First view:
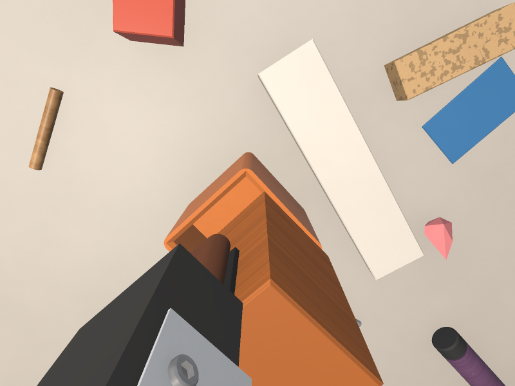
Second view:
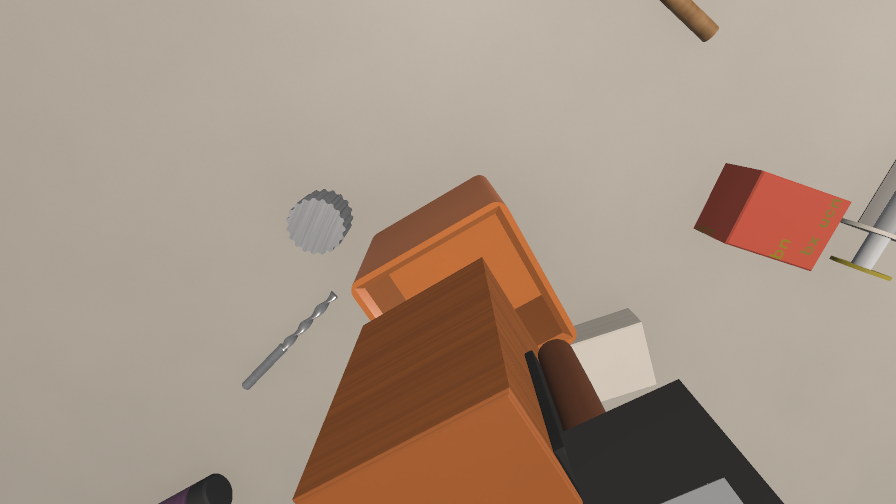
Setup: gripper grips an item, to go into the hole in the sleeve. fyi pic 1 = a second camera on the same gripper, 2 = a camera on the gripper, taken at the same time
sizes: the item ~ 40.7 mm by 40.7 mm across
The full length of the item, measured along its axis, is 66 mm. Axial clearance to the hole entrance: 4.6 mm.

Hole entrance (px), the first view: (243, 246)
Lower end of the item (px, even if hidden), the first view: (262, 253)
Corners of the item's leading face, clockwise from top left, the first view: (198, 252), (264, 193), (325, 255), (260, 306)
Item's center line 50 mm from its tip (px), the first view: (264, 337)
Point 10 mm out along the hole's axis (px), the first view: (242, 256)
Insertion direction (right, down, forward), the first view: [0.00, -0.26, 0.97]
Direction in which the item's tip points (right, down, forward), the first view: [0.00, -0.30, 0.95]
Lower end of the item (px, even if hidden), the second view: (457, 344)
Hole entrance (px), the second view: (466, 313)
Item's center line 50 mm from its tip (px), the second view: (461, 466)
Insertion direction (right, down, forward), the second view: [-0.04, -0.31, 0.95]
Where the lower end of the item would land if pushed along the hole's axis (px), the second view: (456, 337)
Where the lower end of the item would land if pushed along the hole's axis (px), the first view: (261, 248)
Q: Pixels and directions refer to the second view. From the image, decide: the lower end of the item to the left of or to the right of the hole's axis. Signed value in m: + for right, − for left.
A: -0.004
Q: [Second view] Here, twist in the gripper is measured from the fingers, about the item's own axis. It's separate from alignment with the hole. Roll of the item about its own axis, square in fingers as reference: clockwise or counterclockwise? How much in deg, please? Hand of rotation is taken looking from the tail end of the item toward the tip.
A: Counterclockwise, 2.0°
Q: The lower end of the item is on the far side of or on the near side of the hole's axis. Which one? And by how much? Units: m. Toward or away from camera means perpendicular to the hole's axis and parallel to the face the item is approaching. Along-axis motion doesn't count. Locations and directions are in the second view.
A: Far side, 0.008 m
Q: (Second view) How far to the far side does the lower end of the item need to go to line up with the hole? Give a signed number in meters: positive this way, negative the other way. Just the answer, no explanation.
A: -0.008
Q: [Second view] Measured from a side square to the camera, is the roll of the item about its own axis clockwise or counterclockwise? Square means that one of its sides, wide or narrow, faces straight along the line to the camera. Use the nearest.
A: Counterclockwise
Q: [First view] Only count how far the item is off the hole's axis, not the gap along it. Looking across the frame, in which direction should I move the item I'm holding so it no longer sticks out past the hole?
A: To the left.
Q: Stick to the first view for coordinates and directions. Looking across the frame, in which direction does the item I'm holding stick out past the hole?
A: To the right.
